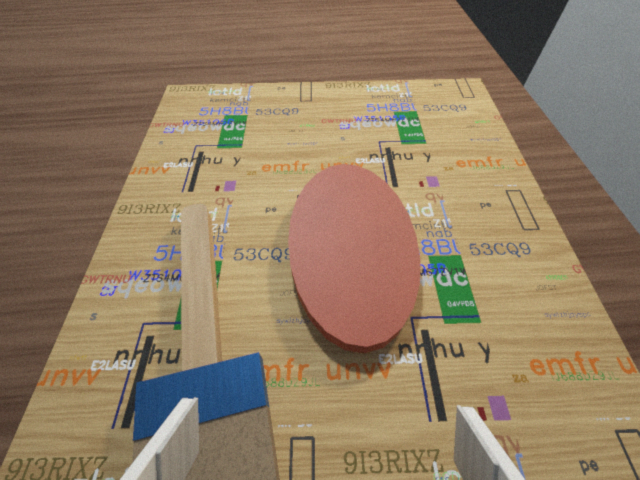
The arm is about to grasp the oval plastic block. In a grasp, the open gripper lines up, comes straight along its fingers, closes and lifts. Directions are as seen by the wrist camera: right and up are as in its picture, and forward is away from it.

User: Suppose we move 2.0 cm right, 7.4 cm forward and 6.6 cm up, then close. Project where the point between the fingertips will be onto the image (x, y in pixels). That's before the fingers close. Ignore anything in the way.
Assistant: (355, 255)

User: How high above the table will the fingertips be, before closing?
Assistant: 1.4 cm

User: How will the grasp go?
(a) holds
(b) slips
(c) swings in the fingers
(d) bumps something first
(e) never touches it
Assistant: a

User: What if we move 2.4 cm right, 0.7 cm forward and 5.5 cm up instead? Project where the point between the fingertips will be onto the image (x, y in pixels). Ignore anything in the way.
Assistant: (382, 290)

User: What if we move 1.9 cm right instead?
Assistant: (372, 428)

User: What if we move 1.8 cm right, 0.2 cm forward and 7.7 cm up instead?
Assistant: (369, 237)

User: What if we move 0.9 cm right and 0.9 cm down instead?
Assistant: (348, 451)

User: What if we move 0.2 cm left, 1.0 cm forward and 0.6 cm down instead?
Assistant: (320, 429)

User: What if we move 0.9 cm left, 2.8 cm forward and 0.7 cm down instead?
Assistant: (305, 410)
